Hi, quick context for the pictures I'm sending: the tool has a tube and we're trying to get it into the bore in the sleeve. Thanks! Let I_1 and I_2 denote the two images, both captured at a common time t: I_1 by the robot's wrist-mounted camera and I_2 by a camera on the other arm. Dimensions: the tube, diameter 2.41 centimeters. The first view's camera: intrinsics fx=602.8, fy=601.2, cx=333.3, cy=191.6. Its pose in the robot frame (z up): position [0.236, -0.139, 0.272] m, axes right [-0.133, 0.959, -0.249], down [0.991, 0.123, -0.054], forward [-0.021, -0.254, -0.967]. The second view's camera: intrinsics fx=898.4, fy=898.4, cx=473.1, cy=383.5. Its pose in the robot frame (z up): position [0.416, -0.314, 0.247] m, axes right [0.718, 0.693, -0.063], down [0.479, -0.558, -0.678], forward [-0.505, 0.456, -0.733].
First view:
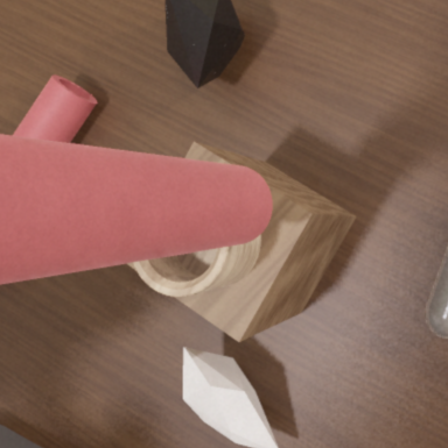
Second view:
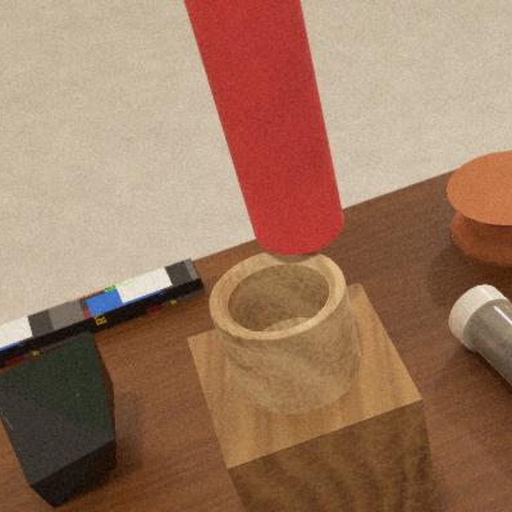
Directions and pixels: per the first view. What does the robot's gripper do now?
Swing the tube's rear end 2° up in the image, pivoting on its leading end. Shift the tube 11.5 mm down in the image and 20.7 mm away from the camera. Then guide it straight in.
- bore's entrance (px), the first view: [177, 241]
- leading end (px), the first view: [235, 205]
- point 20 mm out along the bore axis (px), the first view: [141, 243]
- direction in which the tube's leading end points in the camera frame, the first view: [0.28, 0.01, 0.96]
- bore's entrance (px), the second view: [277, 291]
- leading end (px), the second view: [299, 224]
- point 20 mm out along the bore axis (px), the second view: [258, 227]
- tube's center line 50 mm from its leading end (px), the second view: [255, 51]
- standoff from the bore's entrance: 2.7 mm
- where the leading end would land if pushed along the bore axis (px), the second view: [301, 232]
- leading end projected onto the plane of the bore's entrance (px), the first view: [238, 205]
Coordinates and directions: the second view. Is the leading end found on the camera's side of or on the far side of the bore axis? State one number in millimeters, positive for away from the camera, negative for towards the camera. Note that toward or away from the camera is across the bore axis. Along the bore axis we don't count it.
21.4
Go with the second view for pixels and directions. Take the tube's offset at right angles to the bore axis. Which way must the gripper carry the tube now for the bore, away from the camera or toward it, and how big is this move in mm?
Toward the camera, 21.4 mm.
